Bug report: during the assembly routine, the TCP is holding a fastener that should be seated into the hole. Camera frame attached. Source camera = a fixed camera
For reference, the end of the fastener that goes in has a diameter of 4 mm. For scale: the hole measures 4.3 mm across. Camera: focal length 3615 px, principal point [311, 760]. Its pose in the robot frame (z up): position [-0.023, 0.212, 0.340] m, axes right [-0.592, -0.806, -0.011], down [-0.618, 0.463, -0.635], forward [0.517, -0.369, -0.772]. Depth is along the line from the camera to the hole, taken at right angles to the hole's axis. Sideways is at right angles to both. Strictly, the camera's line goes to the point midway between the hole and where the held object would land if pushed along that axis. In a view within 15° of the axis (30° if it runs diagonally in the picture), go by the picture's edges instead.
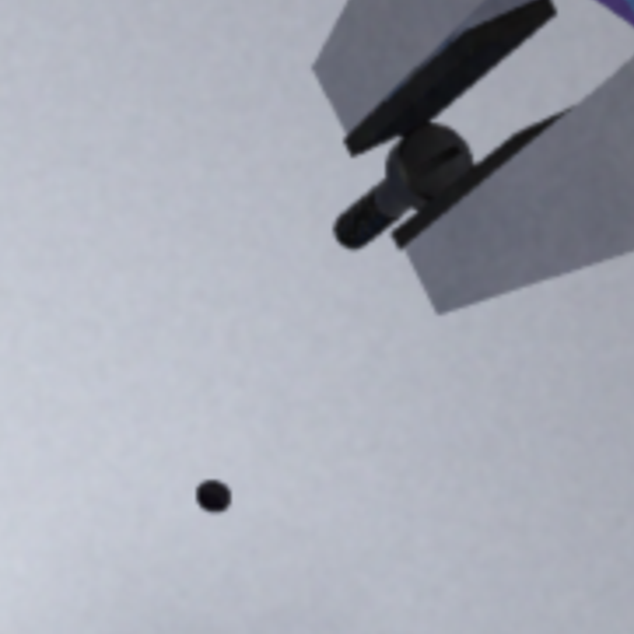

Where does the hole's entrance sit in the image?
[213, 496]

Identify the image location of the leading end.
[351, 231]

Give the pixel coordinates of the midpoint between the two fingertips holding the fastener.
[408, 178]

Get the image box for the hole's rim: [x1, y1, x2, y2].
[195, 479, 231, 513]

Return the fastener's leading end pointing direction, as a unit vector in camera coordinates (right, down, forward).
[-0.33, 0.14, 0.93]

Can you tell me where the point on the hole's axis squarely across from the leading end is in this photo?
[356, 241]

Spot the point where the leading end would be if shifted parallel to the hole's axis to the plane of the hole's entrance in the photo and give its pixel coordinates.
[209, 487]

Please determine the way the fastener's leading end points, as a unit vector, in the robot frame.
[0.59, -0.02, -0.81]

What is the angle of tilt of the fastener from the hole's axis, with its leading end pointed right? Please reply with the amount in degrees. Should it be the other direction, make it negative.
-9

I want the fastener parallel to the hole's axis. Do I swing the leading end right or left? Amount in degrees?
right, 9°

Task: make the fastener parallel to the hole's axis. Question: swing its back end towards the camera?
no

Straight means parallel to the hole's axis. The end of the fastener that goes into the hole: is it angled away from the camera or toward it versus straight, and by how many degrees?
Away from the camera, 7°

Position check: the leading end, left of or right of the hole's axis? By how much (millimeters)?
left, 0.9 mm

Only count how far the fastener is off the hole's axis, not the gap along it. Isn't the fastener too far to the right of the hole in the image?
No

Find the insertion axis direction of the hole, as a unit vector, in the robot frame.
[0.41, 0.01, -0.91]

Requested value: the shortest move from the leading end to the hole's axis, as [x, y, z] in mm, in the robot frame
[-1.0, 0.2, -0.5]

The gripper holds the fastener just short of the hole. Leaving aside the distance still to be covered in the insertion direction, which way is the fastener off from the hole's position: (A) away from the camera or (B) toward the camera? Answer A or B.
A

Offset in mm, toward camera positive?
-0.7 mm
